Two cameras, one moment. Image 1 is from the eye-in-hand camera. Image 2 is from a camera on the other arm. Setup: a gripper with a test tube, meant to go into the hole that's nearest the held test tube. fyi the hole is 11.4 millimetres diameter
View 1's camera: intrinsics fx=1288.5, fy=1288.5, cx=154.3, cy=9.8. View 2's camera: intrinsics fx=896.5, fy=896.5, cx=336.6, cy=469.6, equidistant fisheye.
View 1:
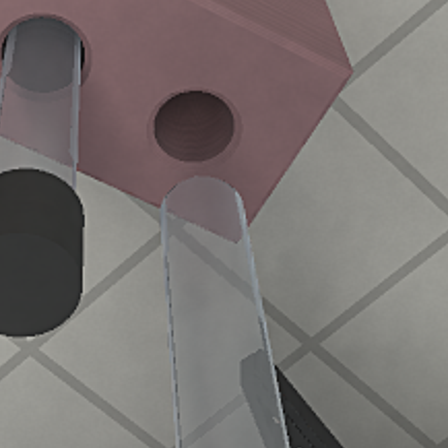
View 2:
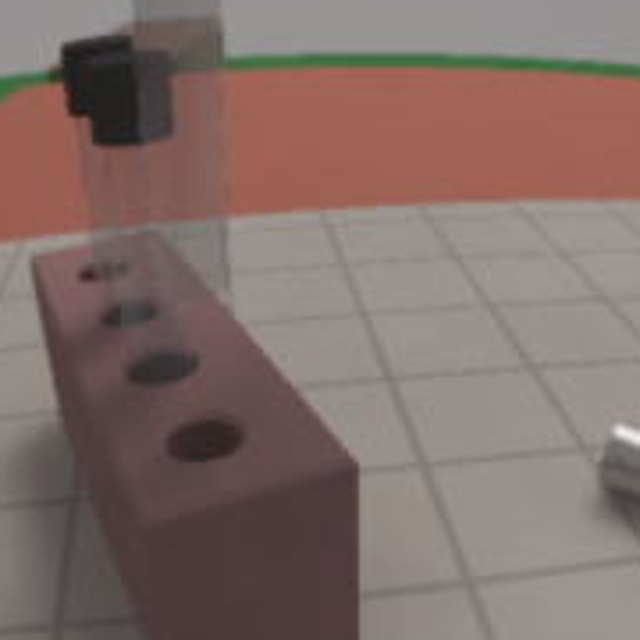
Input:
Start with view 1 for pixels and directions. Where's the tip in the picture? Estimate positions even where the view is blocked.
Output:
(201, 209)
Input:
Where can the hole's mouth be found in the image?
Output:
(194, 130)
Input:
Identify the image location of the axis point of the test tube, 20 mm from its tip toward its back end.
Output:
(213, 304)
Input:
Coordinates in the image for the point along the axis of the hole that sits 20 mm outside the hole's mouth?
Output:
(204, 208)
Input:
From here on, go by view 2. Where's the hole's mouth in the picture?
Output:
(203, 435)
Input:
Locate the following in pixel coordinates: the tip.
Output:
(192, 288)
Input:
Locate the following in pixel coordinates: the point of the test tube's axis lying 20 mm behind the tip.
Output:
(183, 143)
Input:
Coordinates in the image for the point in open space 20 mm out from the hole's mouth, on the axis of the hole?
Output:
(189, 311)
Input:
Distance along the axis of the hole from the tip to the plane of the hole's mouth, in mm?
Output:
23 mm
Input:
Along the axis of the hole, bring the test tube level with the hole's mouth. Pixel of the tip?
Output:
(207, 429)
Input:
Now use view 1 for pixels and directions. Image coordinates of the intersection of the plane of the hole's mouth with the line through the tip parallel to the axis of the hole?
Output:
(190, 120)
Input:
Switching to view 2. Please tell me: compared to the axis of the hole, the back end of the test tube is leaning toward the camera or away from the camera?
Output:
Away
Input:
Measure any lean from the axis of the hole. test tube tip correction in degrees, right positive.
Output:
2
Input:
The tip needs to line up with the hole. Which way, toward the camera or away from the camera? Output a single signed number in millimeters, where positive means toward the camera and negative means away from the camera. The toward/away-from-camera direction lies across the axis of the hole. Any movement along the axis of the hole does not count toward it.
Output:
1
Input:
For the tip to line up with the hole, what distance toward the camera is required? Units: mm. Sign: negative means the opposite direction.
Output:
1
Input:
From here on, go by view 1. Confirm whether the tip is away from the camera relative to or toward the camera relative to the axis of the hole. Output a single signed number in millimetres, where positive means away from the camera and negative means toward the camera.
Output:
-2
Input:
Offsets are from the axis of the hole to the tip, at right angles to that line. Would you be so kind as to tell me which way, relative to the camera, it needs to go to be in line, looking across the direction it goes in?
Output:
Away from the camera
